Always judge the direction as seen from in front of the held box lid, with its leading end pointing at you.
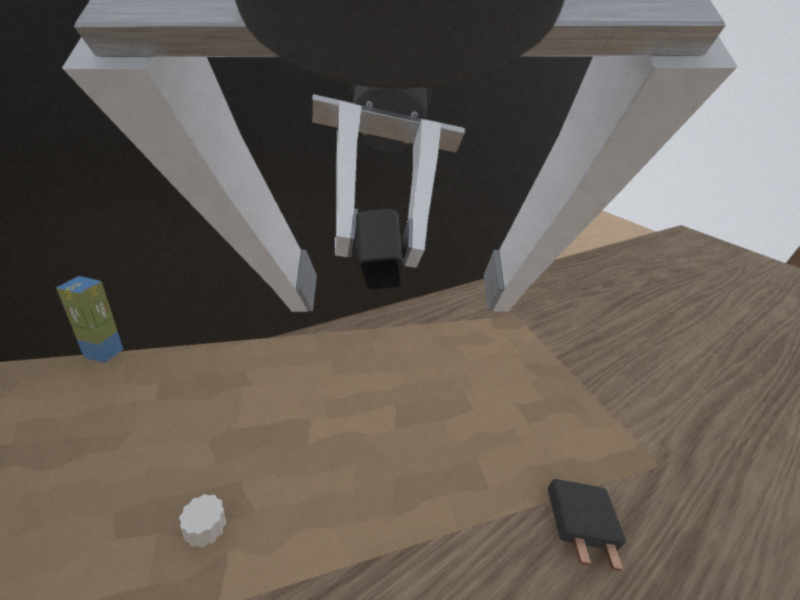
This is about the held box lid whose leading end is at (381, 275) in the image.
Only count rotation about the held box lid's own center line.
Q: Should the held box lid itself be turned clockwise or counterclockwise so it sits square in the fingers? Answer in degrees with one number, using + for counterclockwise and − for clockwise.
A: -16
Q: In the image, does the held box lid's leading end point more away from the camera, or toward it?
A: Toward
